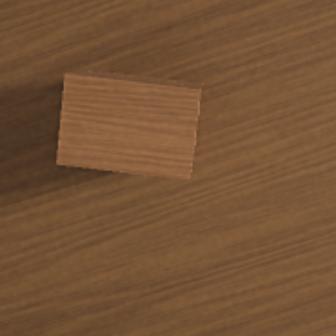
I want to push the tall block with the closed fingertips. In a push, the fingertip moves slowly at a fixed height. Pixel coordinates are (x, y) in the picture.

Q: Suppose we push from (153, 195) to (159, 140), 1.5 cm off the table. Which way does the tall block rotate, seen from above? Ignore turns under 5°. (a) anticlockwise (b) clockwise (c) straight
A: a

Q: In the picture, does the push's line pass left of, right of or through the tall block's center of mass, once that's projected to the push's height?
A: Right of it

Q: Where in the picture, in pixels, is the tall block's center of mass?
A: (138, 119)
